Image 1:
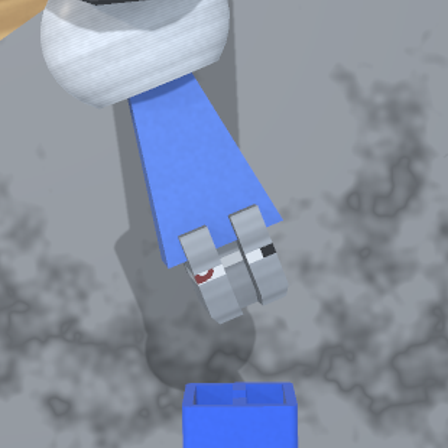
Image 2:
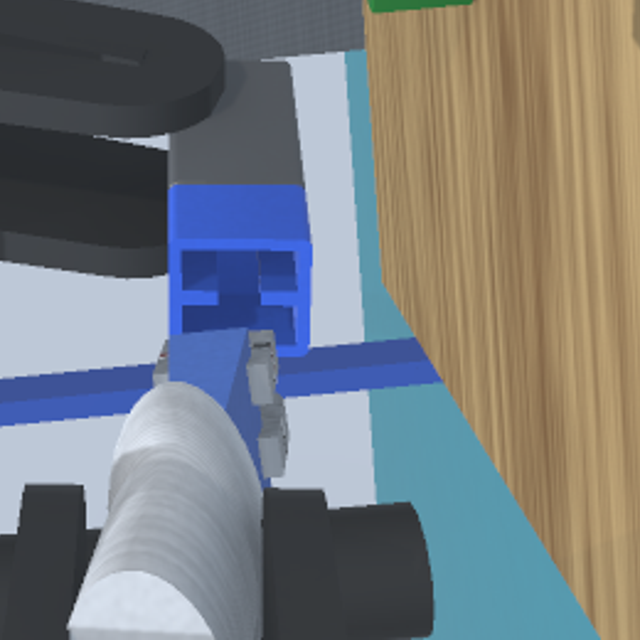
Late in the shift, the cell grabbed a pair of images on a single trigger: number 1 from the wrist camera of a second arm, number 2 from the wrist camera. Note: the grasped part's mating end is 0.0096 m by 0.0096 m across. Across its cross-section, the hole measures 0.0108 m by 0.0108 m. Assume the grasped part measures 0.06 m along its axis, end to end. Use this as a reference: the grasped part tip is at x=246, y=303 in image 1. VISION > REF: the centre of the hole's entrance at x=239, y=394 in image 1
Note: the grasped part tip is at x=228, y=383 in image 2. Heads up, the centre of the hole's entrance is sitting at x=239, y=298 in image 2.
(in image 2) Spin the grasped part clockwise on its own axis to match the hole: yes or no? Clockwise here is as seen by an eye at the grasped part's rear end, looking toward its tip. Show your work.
Across its tip, its midline runs from x=182, y=387 to x=274, y=378
Matched to the hole, that would run from x=181, y=379 to x=275, y=386
So it's rolled about 10° anticlockwise
Answer: Yes

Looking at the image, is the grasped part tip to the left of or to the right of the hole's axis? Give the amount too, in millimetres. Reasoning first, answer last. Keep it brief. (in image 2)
Tip at x=228, y=383, hole at x=239, y=298
Gap along the axis ≈ 11.1 mm
Pushed straight in, it lands at x=225, y=307
Its miss has a component of 15.0 px to the left
Scale that way ≈ 10.74 px/mm
Offset = 15.0 / 10.74 = 1.4 mm
Answer: 1.4 mm left

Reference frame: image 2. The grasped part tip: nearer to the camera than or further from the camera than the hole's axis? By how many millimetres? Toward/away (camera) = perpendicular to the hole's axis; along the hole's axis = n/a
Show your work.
Image 2: tip at x=228, y=383, hole at x=239, y=298
Image 1: tip at x=246, y=303, hole at x=239, y=394
Let g be the gap along the axis, d the offset away from image 2's camera, and s the offset to the right in image 2
s ≈ -1.4 mm
In image 2 it looks 7.3 mm out along the axis: 0.59 g + 0.81 d + 0.01 s = 7.3
In image 1 it looks 10.5 mm out along the axis: 0.98 g + 0.01 d + 0.21 s = 10.5
Solving: g = 11.0 mm, d = 1.0 mm
Answer: 1.0 mm further

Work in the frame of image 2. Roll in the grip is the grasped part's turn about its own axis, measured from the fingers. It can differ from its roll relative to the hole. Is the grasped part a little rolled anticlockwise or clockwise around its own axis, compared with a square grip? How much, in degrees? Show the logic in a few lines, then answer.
Across its tip, its midline runs from x=182, y=387 to x=274, y=378
Square in the fingers, that would run from x=181, y=380 to x=275, y=385
So it's rolled about 8° anticlockwise
Answer: 8° anticlockwise

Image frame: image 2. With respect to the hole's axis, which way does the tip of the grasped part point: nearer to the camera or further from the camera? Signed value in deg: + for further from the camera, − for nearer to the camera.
21

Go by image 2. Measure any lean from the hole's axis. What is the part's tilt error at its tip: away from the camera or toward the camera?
The tip is off by 21° away from the camera.

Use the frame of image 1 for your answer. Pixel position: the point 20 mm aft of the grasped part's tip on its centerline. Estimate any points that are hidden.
x=183, y=146

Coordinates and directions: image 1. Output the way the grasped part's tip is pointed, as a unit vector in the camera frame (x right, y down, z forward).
[0.37, 0.92, 0.15]

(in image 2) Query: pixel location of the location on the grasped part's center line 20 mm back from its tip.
x=208, y=464

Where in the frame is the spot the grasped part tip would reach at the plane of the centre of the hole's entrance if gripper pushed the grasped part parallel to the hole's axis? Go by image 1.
x=248, y=396
